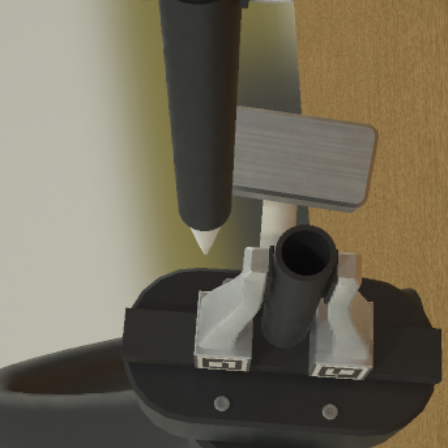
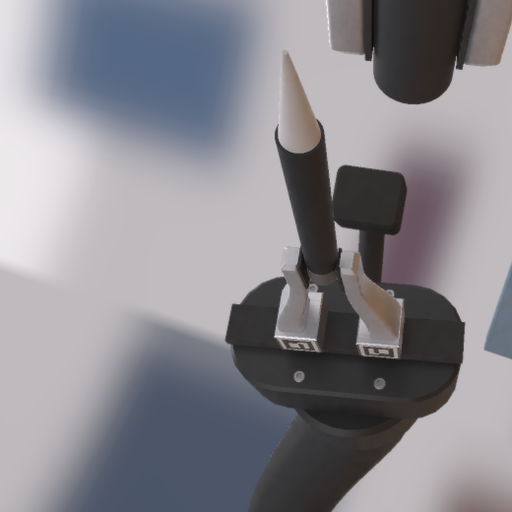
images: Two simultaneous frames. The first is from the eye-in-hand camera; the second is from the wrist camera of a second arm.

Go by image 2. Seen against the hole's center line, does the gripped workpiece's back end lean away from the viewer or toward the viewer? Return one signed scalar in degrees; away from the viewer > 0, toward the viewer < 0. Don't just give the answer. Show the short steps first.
Leading end at (284, 52)
50 mm back along its center line: (309, 189)
If it were straight, that would be at (309, 189)
The difference has a component of 0.0 px toward the viewer
At about 3.54 px/mm, that's 0.0 / 3.54 = 0.0 mm
Its back end leans asin(0.0 / 50) = 0° that way
=> 0

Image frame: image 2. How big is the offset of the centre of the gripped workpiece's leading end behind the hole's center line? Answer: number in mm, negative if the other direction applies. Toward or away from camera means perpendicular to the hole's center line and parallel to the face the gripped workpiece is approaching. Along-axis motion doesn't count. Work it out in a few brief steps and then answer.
Image 2: leading end at (284, 52), hole at (413, 70)
Image 1: leading end at (205, 252), hole at (305, 252)
Let g be the gap along the axis, d the offset away from image 2's camera, and s the offset to the right in image 2
s ≈ -22.4 mm
In image 2 it looks -1.1 mm out along the axis: 0.62 g - 0.77 d - 0.12 s = -1.1
In image 1 it looks -6.0 mm out along the axis: 0.37 g - 0.93 d + 0.07 s = -6.0
Solving: g = -0.4 mm, d = 4.6 mm
=> 4.6

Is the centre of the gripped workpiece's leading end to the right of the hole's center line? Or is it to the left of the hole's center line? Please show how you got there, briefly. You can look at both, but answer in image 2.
Leading end at (284, 52), hole at (413, 70)
Gap along the axis ≈ 0.2 mm
Pushed straight in, it lands at (284, 51)
Its miss has a component of 127.4 px to the left
Scale that way ≈ 5.69 px/mm
Offset = 127.4 / 5.69 = 22.4 mm
=> Left

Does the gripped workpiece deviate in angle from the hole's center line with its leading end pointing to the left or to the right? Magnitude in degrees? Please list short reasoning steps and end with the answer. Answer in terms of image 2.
Leading end at (284, 52)
50 mm back along its center line: (309, 189)
If it were straight, that would be at (309, 189)
The difference has a component of 0.0 px to the left
At about 3.99 px/mm, that's 0.0 / 3.99 = 0.0 mm
Its back end leans asin(0.0 / 50) = 0° that way
=> 0°
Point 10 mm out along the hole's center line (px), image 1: (310, 236)
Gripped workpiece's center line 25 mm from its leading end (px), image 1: (204, 208)
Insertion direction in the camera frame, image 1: [0.07, 0.29, 0.95]
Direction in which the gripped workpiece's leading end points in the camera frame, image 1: [0.07, 0.29, 0.95]
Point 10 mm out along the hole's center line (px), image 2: (409, 105)
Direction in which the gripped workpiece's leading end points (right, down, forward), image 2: [0.01, -0.33, -0.95]
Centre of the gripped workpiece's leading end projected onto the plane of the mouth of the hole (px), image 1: (205, 252)

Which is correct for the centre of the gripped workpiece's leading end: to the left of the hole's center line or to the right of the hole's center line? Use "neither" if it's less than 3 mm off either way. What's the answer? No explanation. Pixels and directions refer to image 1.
Left

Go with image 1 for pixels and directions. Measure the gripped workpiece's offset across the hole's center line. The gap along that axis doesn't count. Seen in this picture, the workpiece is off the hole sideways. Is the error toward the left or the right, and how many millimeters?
Toward the left, 22.7 mm
